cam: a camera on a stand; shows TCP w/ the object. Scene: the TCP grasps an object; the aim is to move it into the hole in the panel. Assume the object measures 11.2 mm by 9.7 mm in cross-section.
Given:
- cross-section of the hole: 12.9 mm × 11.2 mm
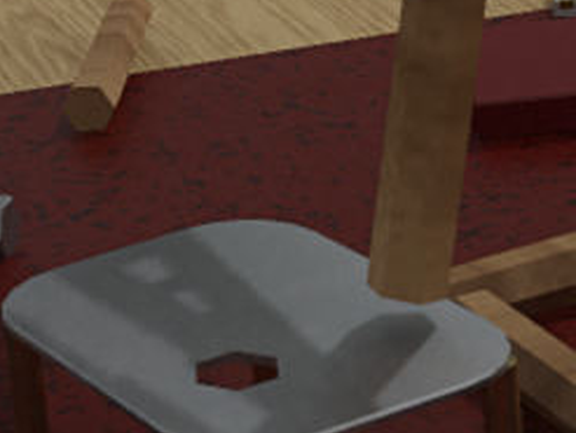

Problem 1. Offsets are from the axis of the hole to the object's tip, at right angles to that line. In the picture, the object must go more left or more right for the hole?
More left

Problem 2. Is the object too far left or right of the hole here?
right

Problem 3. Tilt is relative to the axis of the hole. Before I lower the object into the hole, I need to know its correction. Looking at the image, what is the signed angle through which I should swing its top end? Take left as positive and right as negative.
12°

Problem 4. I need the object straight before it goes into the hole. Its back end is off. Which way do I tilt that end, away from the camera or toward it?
Toward the camera.

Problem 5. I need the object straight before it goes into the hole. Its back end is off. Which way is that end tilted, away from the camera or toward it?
Away from the camera.

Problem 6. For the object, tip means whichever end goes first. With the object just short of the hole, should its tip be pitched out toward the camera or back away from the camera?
Back away from the camera

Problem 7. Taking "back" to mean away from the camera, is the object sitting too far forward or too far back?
too far back

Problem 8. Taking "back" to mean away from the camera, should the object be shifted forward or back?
forward

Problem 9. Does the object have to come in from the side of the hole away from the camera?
Yes
